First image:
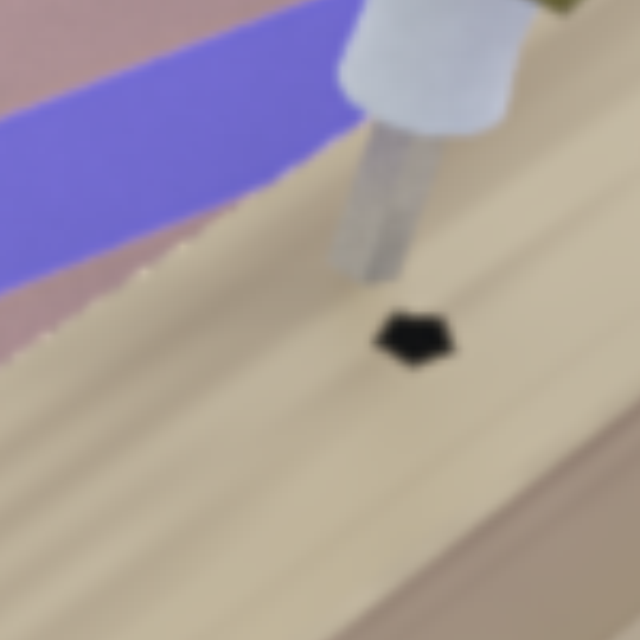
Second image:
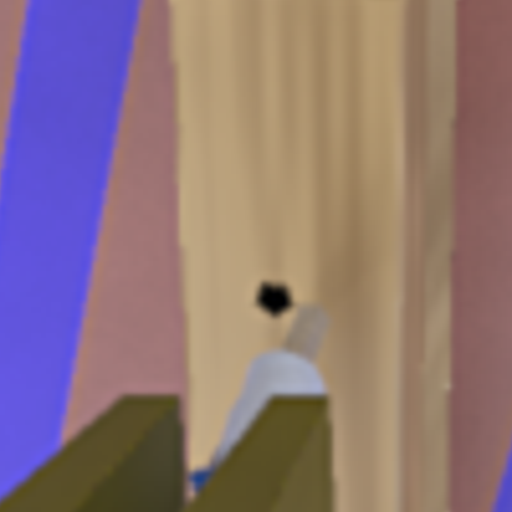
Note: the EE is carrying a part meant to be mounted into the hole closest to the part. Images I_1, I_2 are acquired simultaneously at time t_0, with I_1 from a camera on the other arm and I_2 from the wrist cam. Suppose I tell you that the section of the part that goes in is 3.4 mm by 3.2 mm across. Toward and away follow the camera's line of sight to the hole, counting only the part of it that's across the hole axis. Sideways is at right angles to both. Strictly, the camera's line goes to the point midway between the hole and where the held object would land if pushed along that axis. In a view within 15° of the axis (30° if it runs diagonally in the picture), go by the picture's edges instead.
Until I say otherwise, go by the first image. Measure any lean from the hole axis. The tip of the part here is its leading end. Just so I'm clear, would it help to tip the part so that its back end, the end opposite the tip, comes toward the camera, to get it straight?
Yes

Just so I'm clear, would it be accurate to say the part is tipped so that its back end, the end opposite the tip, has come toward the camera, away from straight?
No

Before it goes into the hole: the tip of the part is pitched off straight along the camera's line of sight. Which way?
Toward the lens

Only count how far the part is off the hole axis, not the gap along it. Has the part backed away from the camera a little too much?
Yes

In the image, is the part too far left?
Yes

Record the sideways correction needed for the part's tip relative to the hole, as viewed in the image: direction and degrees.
Right, 13°
